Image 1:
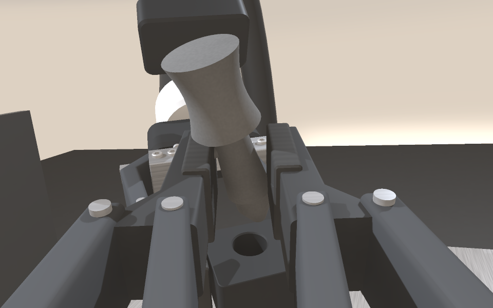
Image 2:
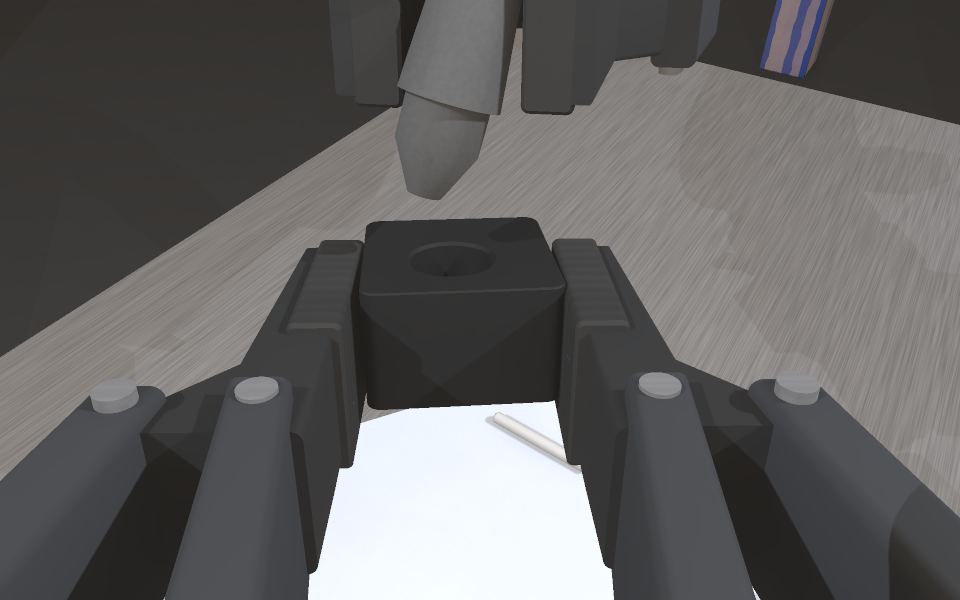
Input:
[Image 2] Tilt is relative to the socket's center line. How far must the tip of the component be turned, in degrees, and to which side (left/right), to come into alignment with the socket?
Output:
16 degrees, right
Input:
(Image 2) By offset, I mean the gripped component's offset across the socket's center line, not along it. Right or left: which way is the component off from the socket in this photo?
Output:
It's off to the left.
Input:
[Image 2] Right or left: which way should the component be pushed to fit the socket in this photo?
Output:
It should be pushed to the right.
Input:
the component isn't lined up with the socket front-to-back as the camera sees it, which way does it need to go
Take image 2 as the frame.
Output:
back, away from the camera
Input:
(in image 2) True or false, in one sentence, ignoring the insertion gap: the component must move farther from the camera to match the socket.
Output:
True, it must move farther from the camera.
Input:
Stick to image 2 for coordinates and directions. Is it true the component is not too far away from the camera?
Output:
Yes
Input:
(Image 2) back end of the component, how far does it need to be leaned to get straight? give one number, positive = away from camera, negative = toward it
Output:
-6°
